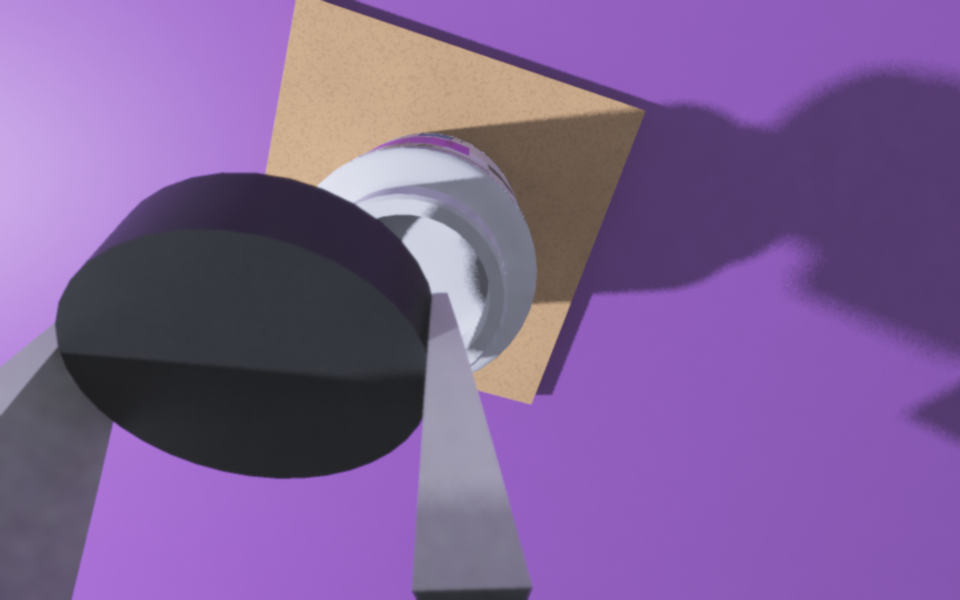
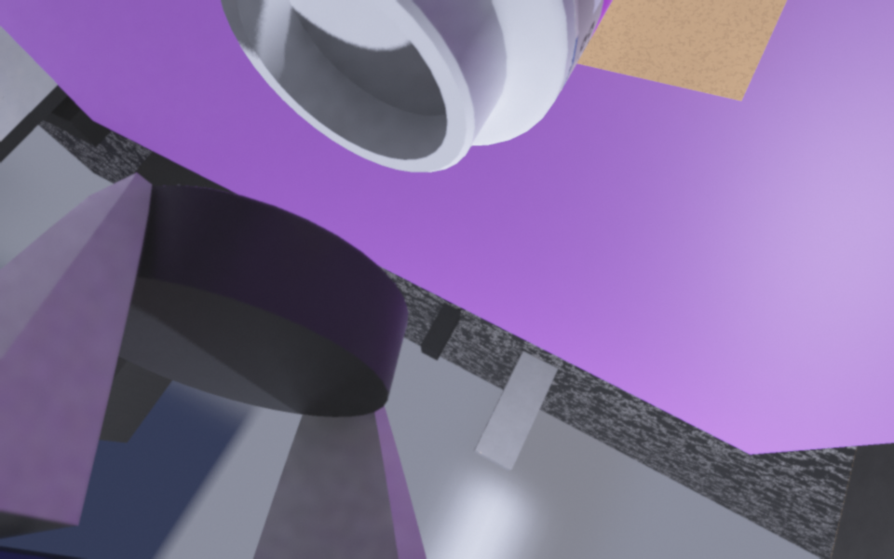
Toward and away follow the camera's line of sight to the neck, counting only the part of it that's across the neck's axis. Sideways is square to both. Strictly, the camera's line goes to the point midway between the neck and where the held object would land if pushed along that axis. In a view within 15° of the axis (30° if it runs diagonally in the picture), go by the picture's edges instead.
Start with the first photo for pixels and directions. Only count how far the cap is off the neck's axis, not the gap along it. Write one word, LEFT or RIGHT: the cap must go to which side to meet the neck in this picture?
RIGHT
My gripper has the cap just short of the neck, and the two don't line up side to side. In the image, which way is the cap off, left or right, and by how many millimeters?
Left, 20 mm
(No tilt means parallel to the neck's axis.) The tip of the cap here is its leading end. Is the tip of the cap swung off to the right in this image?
No.
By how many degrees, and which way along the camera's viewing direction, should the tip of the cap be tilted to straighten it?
17° away from the camera
